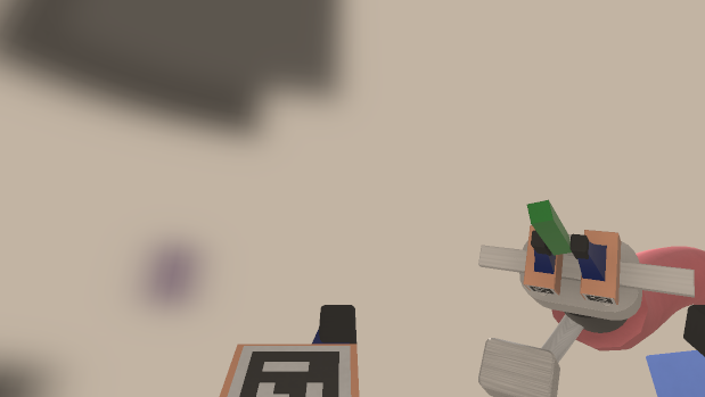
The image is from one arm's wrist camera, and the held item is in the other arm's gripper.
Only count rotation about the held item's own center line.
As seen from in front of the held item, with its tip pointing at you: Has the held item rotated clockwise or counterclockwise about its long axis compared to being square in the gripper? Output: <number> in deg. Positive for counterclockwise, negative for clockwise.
17
